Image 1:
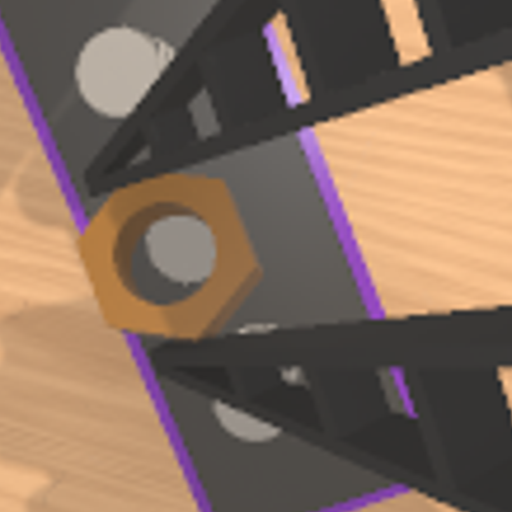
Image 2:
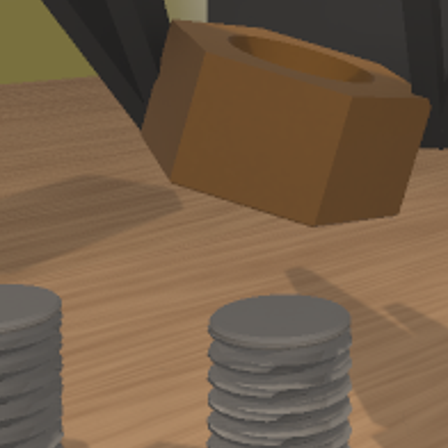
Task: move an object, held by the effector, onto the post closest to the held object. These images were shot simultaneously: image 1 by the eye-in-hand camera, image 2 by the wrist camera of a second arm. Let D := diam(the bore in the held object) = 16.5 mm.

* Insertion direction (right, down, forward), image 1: [0.19, -0.24, 0.95]
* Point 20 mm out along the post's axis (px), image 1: (177,256)
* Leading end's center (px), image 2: (267,176)
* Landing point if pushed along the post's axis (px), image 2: (267,310)
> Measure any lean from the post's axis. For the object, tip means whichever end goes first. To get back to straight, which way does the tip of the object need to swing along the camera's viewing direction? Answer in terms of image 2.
Toward the camera
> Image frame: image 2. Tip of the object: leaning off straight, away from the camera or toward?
Away
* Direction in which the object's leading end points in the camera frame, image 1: [0.26, 0.02, 0.96]
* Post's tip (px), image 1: (188,241)
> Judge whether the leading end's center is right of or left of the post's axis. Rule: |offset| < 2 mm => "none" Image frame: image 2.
none
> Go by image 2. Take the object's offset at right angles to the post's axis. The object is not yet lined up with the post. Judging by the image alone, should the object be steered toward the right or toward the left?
Toward the right
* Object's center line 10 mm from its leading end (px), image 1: (167,256)
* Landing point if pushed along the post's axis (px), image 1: (185,252)
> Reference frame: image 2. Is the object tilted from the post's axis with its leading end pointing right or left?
Left
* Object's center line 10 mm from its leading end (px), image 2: (292,90)
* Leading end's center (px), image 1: (178,264)
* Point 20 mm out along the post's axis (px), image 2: (281,132)
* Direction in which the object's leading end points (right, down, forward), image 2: [-0.28, 0.95, 0.10]
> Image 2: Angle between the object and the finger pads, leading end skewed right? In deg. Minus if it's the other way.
-16
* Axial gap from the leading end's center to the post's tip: 14.9 mm
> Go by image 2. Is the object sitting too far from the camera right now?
Yes
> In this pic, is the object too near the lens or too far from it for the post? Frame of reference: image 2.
Too far
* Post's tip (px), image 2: (280,314)
